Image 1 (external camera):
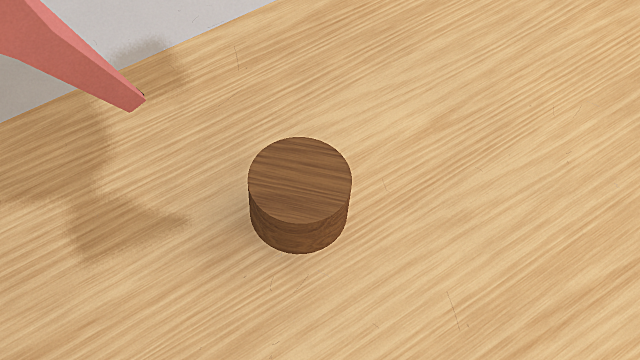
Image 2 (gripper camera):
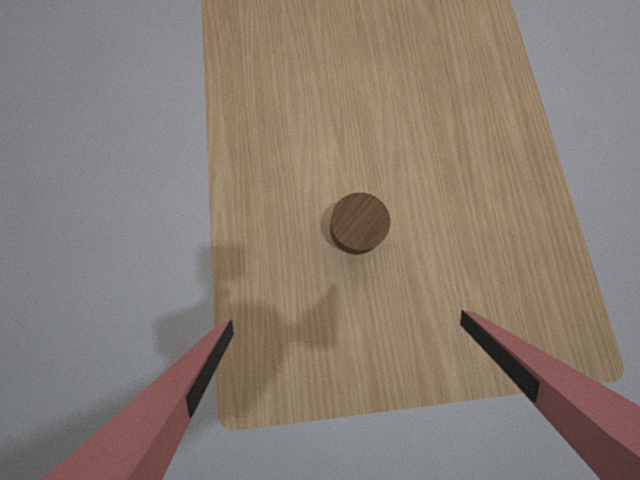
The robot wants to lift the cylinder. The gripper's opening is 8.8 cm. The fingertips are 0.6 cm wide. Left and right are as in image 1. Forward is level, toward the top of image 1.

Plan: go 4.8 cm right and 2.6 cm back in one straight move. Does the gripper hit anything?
No
